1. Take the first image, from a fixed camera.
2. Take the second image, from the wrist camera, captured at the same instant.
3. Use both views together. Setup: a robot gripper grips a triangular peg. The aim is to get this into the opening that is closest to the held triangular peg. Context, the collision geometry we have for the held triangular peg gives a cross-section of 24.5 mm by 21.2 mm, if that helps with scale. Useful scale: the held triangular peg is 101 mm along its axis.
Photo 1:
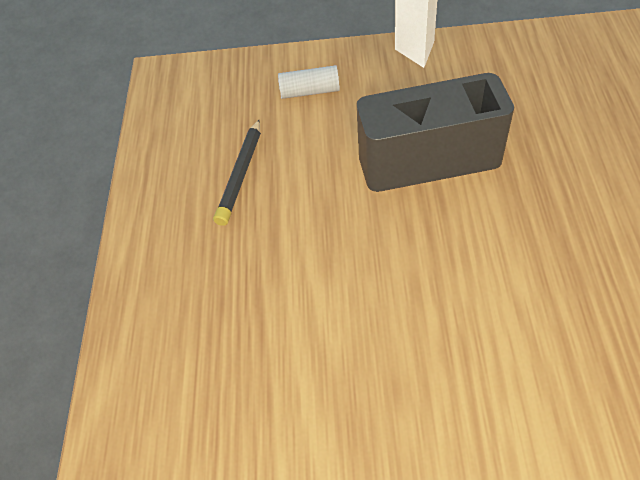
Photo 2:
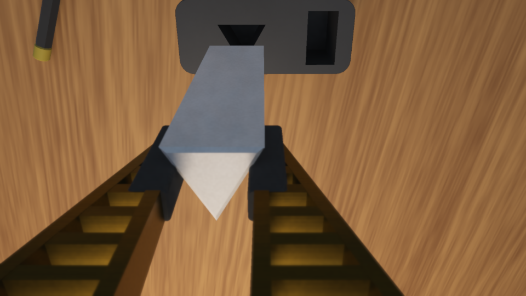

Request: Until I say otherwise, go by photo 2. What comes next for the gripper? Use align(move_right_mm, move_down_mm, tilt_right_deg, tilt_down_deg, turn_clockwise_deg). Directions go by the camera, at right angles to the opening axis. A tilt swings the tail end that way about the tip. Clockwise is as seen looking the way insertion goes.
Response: align(0.1, -0.1, 0, 0, 0)

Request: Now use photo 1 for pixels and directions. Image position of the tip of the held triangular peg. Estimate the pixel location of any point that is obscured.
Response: (417, 54)

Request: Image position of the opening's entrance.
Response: (414, 109)

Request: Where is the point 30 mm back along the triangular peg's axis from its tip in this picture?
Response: (419, 11)

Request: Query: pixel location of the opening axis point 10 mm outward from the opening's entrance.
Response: (415, 97)

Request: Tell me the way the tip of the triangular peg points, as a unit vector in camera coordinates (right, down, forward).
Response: [0.09, 0.57, 0.82]

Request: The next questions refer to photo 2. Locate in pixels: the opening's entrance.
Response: (241, 38)

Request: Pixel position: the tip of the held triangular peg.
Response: (237, 60)

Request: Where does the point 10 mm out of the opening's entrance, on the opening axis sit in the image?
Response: (241, 42)

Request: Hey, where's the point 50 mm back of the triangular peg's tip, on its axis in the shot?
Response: (229, 98)

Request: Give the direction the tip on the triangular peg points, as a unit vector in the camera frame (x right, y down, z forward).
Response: [0.00, -0.46, 0.89]

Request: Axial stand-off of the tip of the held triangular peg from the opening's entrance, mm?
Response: 45 mm

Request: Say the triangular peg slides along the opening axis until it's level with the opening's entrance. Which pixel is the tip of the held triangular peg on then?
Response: (241, 39)

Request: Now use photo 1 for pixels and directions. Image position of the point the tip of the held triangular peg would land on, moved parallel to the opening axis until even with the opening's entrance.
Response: (414, 109)
